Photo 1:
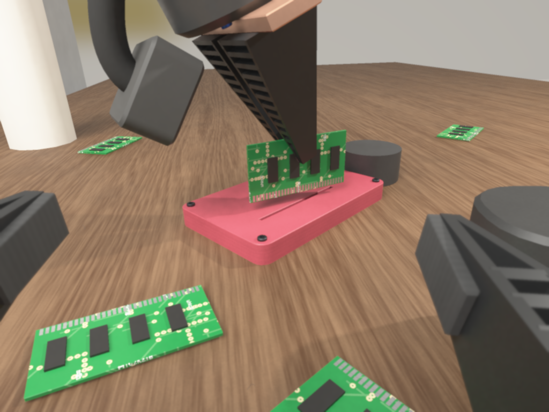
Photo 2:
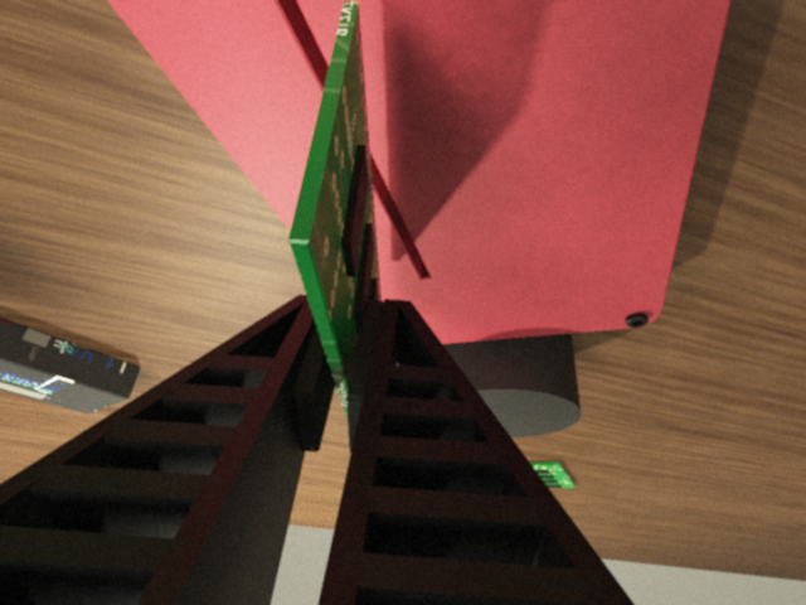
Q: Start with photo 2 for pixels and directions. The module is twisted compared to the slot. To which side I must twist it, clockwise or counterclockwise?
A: Counterclockwise
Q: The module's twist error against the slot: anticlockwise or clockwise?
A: The twist error is clockwise.
